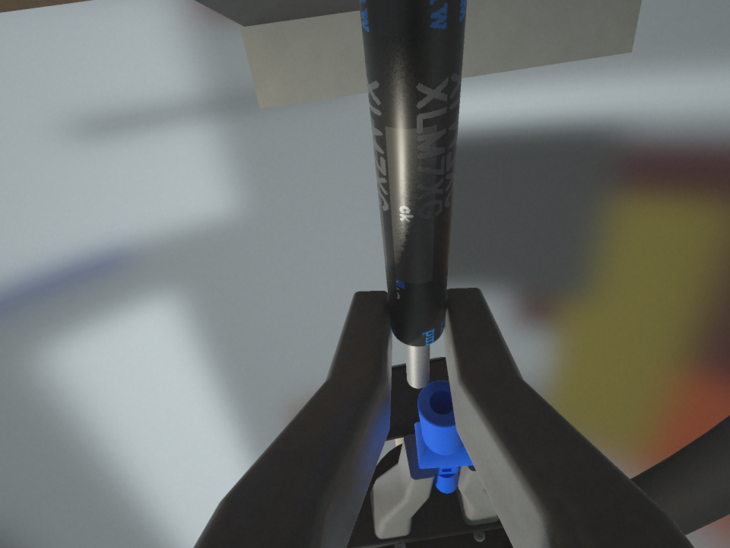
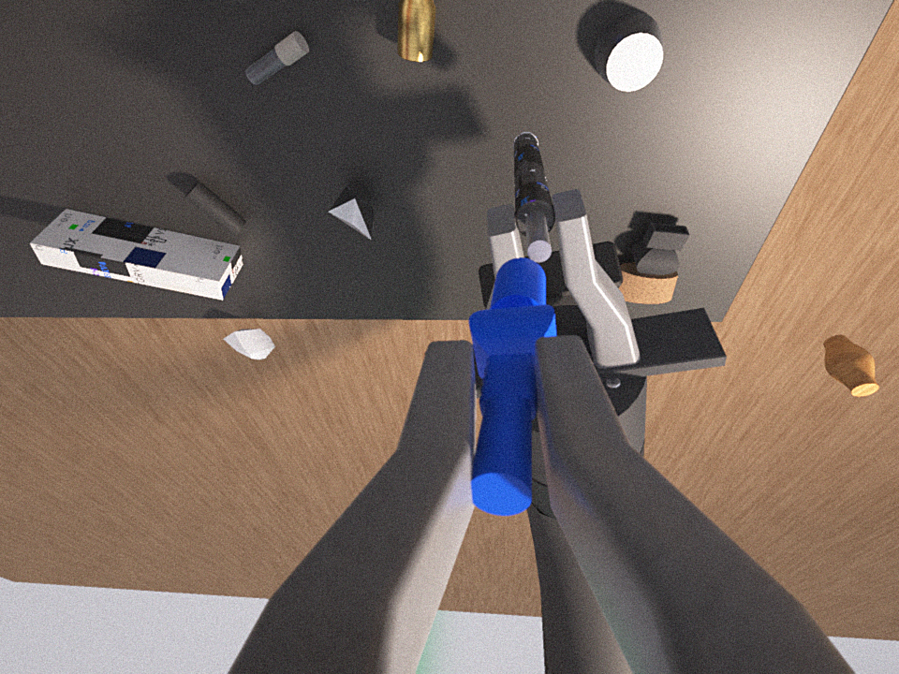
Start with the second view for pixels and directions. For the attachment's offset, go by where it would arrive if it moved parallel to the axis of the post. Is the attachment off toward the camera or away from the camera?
away from the camera
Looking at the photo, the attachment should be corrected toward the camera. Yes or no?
Yes
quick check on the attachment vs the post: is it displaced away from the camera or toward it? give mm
away from the camera, 6.2 mm
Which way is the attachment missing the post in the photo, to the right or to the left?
It's missing it to the left.
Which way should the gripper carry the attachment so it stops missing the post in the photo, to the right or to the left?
It should carry it to the right.
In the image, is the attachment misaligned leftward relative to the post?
Yes
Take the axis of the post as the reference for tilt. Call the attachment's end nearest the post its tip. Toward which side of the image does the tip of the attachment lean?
Right
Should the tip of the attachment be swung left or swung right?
It should be swung left.
